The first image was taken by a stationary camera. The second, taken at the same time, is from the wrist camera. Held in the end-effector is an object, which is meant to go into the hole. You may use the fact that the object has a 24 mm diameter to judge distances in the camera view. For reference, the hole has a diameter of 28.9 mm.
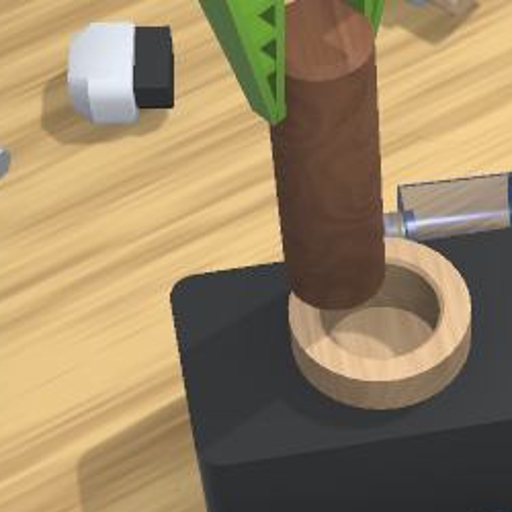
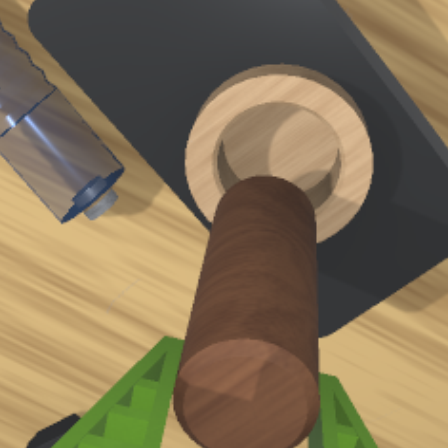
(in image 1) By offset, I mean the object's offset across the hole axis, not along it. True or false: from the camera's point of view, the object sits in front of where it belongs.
False
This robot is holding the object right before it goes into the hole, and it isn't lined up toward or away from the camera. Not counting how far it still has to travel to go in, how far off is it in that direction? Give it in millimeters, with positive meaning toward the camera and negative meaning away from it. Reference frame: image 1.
-9.7 mm
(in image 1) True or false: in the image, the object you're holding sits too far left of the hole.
True
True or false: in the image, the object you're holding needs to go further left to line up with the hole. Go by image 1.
False
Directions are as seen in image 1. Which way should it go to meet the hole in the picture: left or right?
Right
